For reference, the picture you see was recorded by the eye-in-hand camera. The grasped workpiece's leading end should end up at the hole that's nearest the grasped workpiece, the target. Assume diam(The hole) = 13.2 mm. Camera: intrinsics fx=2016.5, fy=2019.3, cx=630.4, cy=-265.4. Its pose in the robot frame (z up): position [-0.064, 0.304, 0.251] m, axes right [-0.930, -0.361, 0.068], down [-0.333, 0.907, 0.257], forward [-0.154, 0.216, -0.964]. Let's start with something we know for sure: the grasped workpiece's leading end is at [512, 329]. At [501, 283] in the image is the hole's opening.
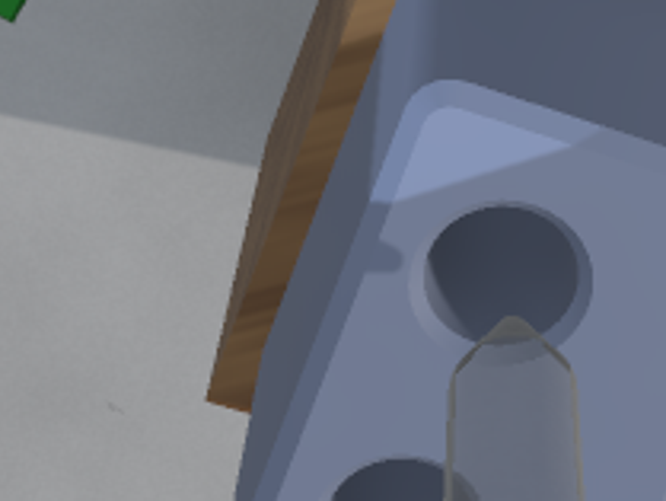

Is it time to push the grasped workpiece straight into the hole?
Yes. It's lined up and straight, so push it straight in.
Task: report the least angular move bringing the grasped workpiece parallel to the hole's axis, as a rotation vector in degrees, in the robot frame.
[0, 0, 0]
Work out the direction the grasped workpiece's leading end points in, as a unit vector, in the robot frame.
[0.00, -0.01, -1.00]
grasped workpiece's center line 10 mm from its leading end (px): [513, 400]
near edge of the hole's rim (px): [499, 213]
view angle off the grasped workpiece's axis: 31.6 deg
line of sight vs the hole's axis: 30.0 deg
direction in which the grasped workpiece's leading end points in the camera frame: [-0.06, -0.26, 0.96]
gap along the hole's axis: 6 mm
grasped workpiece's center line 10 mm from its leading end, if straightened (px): [513, 400]
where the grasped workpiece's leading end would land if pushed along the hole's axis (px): [511, 289]
